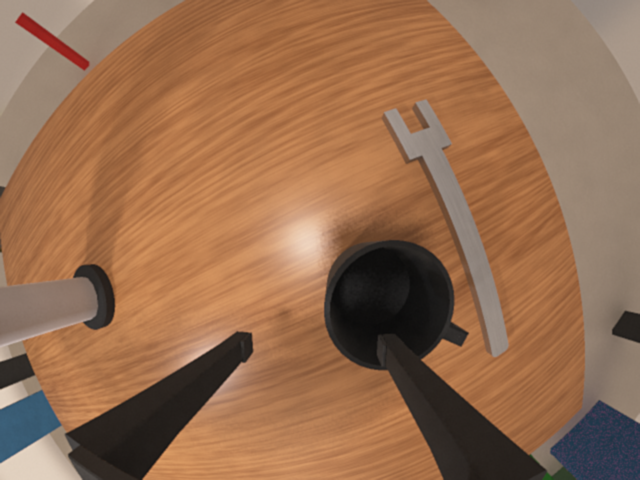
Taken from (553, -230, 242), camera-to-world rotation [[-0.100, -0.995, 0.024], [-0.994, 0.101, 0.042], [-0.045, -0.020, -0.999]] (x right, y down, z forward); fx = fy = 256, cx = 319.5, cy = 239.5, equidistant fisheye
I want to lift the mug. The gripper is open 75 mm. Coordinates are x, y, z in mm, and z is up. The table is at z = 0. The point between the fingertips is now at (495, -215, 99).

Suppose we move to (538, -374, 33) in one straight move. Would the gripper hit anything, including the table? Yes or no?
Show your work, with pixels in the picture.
Path of the gripper's tip: (314, 345) to (485, 245)
Height above the table: 99 mm to 33 mm
After 40 mm, a finger hits the mug at (444, 325).
Answer: Yes

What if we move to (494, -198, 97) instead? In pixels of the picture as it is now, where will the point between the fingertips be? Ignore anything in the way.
(287, 346)

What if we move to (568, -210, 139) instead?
(277, 214)

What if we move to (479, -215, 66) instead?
(319, 348)

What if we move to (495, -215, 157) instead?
(305, 400)

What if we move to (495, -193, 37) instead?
(293, 319)

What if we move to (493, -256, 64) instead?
(374, 323)

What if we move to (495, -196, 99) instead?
(282, 347)

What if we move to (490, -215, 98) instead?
(315, 351)
